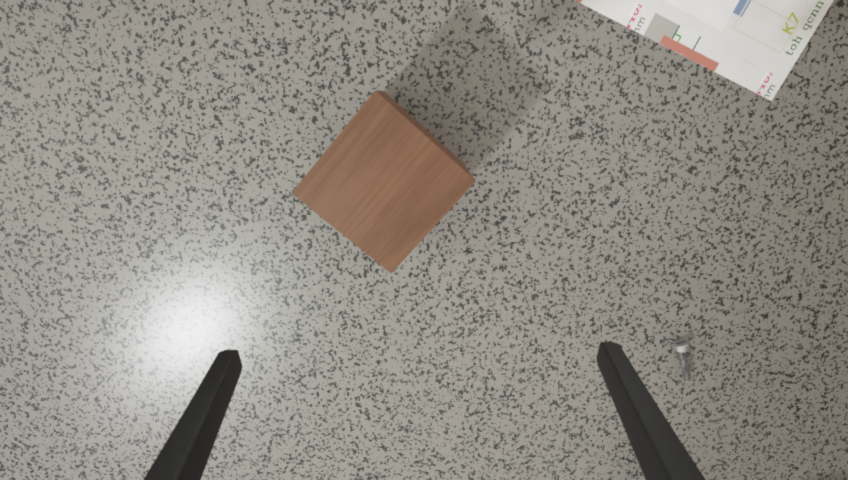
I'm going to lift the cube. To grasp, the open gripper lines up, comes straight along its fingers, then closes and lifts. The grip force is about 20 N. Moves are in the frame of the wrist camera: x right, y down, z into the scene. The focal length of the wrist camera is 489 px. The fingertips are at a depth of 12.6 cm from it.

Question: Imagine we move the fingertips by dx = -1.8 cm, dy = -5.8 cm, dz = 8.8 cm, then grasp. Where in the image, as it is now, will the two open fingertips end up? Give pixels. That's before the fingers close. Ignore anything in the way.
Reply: [275, 176] and [485, 172]

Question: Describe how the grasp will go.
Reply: It's held firmly, and lifts cleanly.

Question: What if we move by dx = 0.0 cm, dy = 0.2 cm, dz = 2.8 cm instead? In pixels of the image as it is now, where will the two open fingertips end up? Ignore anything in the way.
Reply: [273, 342] and [566, 336]

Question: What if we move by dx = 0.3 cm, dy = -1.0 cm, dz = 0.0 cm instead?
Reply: [251, 317] and [608, 310]

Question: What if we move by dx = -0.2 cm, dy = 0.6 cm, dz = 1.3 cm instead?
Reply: [251, 368] and [574, 361]

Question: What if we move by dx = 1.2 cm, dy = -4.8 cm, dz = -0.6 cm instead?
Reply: [279, 166] and [655, 160]

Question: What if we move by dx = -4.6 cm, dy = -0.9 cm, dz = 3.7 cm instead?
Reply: [145, 303] and [422, 297]

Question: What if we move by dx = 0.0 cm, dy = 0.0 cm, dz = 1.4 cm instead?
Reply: [258, 346] and [581, 340]

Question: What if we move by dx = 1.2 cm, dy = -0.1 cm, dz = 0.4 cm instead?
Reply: [291, 351] and [636, 344]
